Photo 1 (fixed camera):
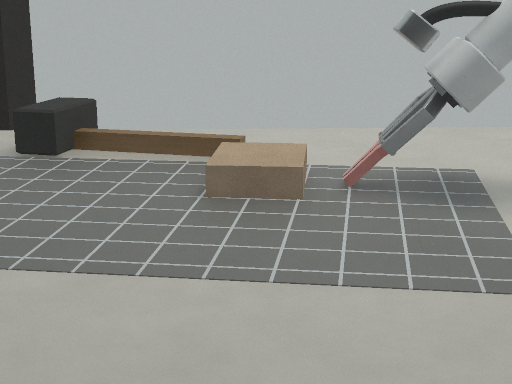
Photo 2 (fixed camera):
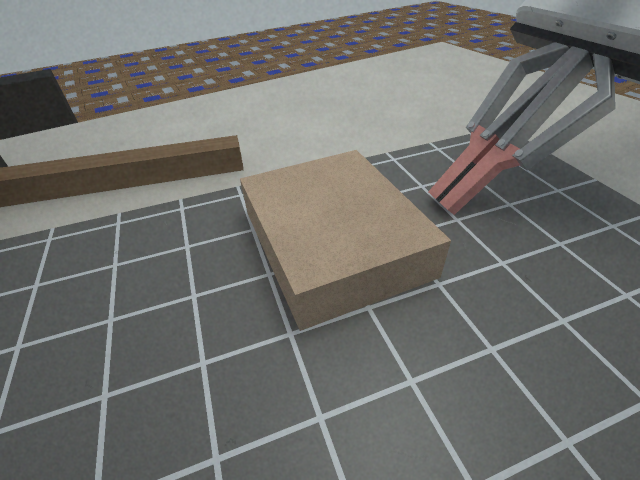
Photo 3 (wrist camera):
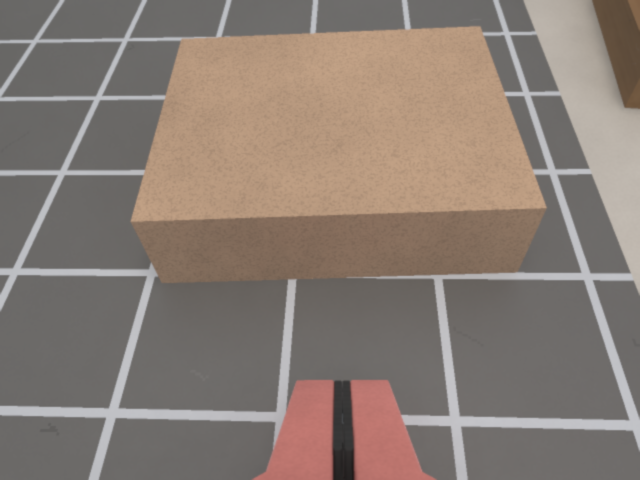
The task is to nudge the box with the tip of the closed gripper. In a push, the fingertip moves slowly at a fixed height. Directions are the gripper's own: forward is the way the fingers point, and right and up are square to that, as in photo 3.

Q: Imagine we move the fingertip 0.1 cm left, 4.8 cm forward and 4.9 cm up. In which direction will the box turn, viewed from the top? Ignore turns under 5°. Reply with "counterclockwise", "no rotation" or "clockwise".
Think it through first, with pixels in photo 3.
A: The push goes from (342, 399) to (335, 199).
In photo 3, it goes mostly up.
The center of mass is at (333, 144). Projected to the push's height, it's at (334, 167).
The push's line passes through the center of mass.
Pushing up, through the center of mass, slides it with almost no turn.
Answer: no rotation

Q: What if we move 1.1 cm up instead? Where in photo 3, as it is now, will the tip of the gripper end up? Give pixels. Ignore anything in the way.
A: (341, 358)

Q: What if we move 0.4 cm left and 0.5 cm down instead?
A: (327, 418)
